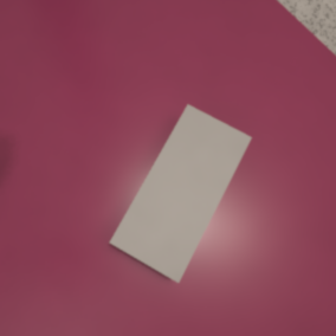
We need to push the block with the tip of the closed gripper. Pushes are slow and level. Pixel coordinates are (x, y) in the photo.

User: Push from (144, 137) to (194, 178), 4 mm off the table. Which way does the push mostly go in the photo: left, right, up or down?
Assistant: right

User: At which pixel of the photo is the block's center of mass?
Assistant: (180, 191)

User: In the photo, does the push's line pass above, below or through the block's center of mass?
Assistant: Above it

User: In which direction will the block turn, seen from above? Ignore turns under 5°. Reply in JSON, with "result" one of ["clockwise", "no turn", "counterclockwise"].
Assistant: {"result": "clockwise"}
